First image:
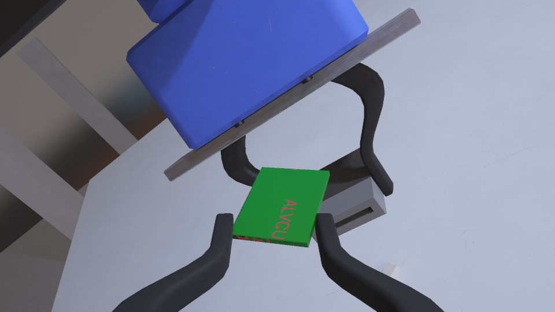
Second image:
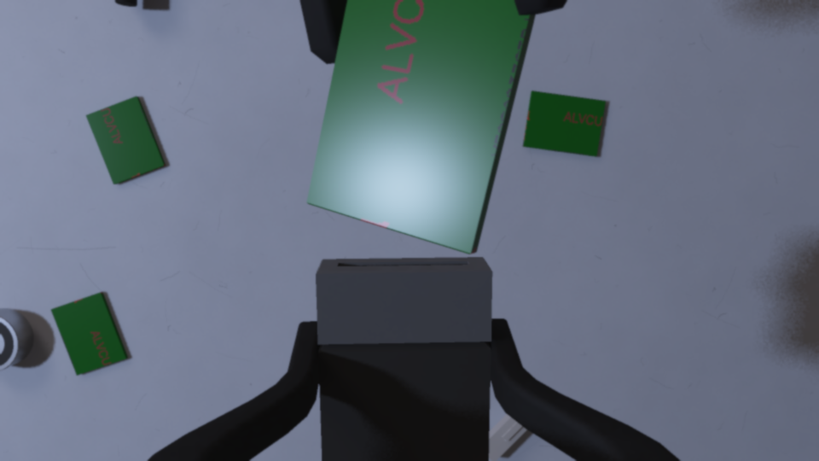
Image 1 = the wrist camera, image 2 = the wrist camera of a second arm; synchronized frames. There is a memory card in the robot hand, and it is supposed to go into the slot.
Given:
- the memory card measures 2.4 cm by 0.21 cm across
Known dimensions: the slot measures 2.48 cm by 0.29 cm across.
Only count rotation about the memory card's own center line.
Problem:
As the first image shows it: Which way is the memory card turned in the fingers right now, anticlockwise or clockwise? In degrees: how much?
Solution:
anticlockwise, 11°
